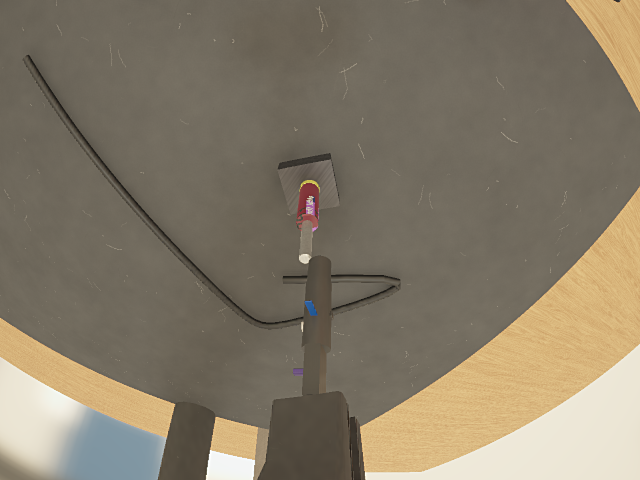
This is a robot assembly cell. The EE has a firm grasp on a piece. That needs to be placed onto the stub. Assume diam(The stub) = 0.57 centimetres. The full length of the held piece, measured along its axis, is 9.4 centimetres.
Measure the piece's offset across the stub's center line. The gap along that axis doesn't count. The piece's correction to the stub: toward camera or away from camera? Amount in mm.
Away from camera, 1.9 mm.

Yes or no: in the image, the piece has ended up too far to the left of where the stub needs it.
No

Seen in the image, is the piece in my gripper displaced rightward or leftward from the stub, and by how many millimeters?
Rightward, 6.6 mm

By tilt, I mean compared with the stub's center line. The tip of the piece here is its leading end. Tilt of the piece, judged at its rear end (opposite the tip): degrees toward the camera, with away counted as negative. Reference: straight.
-10°

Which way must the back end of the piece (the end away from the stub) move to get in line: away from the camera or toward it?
Toward it

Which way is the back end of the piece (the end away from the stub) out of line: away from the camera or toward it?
Away from the camera
